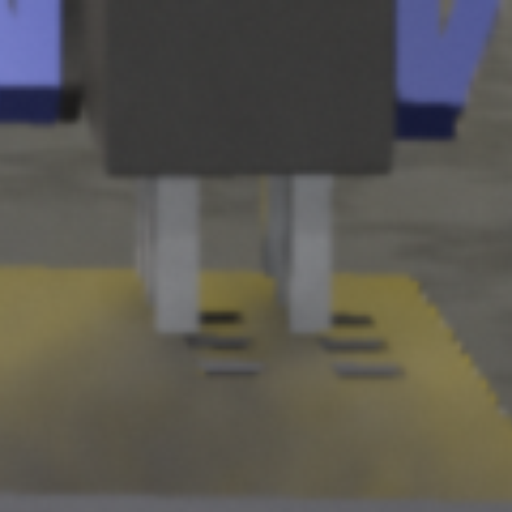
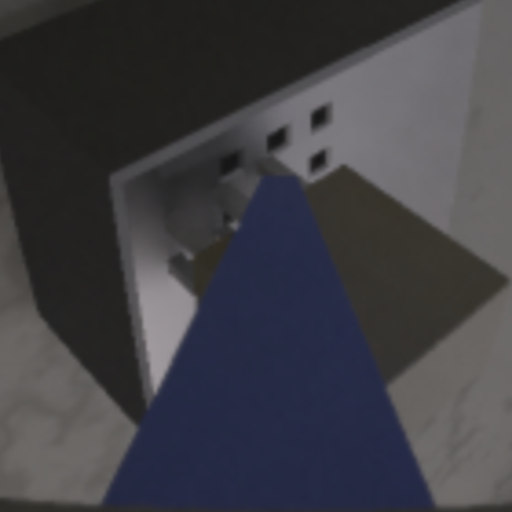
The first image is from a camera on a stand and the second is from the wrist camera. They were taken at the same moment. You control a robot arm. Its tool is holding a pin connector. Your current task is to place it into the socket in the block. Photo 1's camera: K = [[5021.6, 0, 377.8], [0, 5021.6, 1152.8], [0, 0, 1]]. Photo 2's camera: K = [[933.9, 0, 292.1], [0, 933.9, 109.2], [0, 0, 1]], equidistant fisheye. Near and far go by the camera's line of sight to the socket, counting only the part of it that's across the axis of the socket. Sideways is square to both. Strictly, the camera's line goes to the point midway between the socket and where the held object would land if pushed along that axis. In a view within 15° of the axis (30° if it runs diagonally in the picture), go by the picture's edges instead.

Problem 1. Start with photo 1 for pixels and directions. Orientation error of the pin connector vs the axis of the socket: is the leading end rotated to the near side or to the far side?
far side

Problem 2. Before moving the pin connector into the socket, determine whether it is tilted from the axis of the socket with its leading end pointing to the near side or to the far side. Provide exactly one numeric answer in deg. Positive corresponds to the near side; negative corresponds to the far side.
-2

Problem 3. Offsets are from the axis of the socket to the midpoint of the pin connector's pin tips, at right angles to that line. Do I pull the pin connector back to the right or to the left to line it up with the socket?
right

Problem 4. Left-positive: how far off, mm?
3.5 mm

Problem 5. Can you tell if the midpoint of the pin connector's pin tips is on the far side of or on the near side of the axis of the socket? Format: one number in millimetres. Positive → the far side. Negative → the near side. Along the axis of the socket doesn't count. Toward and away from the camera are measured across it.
10.5

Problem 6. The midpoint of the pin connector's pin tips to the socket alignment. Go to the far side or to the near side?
near side
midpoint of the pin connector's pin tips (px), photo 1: (231, 300)
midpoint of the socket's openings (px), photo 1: (287, 343)
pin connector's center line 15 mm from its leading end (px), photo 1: (231, 55)
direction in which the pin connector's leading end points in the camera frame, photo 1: [-0.01, 0.93, 0.36]
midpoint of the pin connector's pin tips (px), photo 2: (220, 213)
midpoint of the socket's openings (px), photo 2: (278, 163)
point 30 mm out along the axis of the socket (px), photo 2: (440, 282)
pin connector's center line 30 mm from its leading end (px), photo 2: (383, 345)
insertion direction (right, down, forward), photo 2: [-0.66, -0.45, 0.60]
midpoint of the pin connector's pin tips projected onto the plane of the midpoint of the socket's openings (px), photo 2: (217, 211)
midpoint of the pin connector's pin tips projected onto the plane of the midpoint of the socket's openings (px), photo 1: (231, 310)
